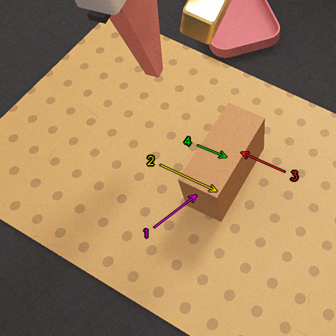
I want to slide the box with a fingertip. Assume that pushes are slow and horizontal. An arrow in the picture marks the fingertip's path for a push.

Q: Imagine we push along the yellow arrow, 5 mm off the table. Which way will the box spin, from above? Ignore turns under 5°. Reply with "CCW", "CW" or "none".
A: CCW
